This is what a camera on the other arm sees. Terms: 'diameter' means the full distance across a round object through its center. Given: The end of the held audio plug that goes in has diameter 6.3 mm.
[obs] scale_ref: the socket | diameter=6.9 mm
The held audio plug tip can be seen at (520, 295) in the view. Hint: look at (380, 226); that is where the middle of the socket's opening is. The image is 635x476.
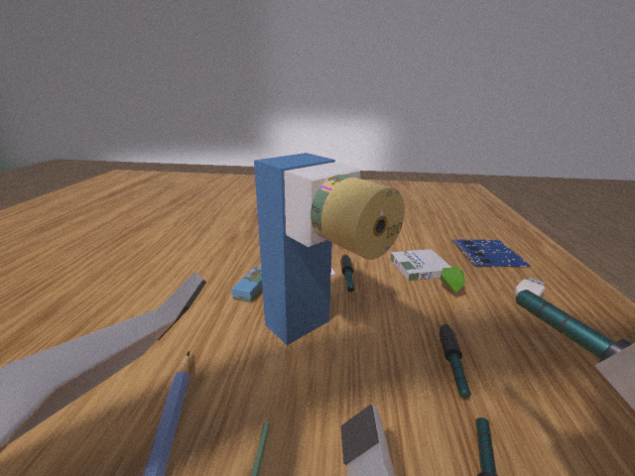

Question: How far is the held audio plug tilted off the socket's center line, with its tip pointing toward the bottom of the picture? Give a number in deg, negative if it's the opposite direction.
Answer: -10

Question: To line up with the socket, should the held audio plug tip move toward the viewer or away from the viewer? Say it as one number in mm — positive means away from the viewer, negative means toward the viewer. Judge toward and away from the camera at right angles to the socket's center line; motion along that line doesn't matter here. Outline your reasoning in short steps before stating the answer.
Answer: Tip at (520, 295), socket at (380, 226)
Gap along the axis ≈ 62.0 mm
Pushed straight in, it lands at (383, 238)
Its miss has a component of 8.1 px away from the viewer
Scale that way ≈ 1.16 px/mm
Offset = 8.1 / 1.16 = 7.0 mm
So: -7.0

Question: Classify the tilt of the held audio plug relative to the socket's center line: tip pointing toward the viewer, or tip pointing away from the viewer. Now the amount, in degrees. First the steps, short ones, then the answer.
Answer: If it were straight, the held audio plug would be seen about 79° from end-on
It's seen about 62° from end-on
Its tail end leans 79 - 62 = 17° toward the viewer, so its tip points away from the viewer
So: 17° away
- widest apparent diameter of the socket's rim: 15 px
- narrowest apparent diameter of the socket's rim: 8 px
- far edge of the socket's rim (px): (384, 227)
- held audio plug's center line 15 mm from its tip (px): (561, 321)
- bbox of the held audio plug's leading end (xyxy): [515, 290, 525, 300]
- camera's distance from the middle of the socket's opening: 15.8 cm
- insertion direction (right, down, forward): [-0.65, -0.33, 0.68]
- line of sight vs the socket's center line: 56°
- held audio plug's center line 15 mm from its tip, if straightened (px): (569, 315)
